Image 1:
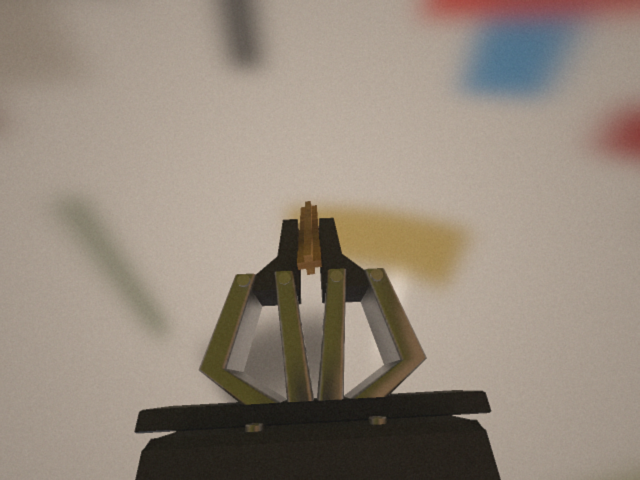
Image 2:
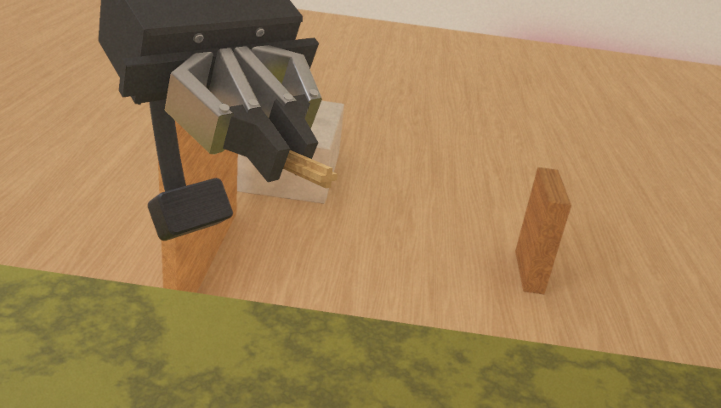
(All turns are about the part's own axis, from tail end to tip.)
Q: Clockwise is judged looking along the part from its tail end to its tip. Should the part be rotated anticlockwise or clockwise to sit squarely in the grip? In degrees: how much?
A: clockwise, 7 degrees
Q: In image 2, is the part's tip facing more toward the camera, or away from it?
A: toward
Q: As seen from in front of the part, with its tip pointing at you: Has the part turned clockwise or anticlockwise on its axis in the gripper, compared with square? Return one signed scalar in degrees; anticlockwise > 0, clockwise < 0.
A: -7
